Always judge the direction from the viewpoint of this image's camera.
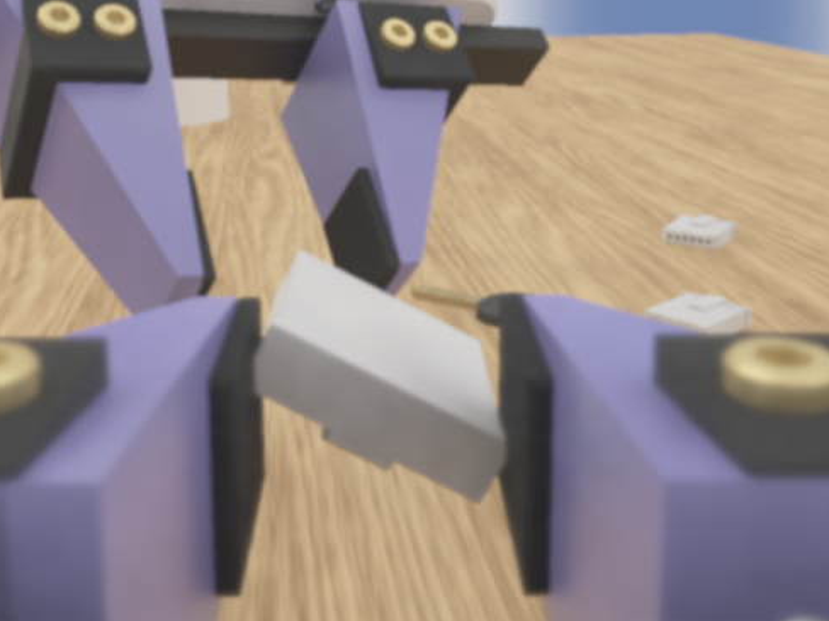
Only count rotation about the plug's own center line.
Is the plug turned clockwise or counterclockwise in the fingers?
clockwise
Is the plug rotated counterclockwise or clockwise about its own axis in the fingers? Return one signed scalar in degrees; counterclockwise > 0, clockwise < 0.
-28
